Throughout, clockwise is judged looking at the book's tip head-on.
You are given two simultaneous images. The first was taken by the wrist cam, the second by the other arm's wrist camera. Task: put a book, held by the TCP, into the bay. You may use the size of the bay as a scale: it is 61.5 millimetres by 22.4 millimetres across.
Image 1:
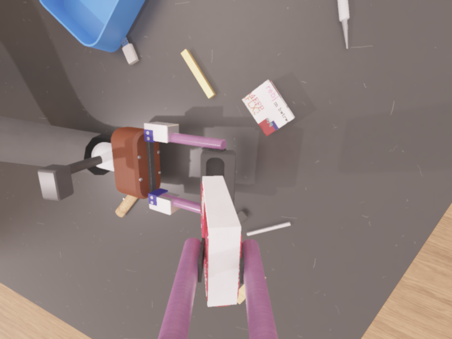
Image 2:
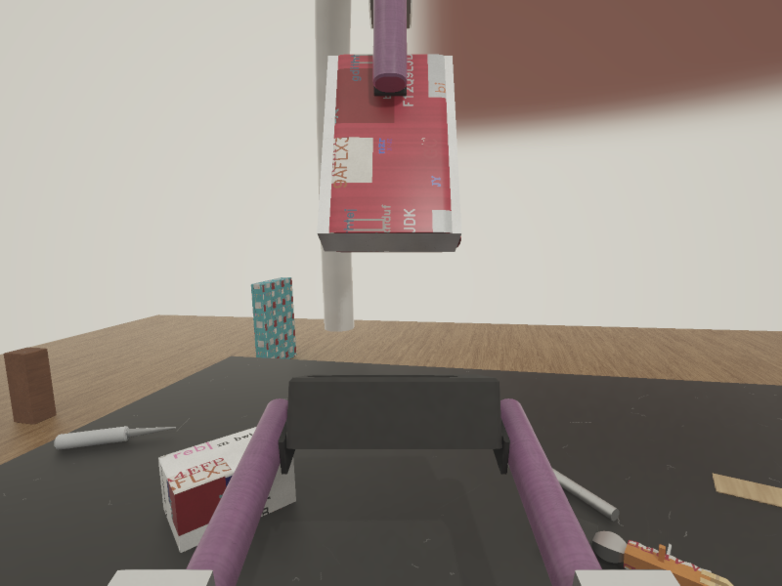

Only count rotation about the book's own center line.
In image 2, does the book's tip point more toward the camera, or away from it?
toward
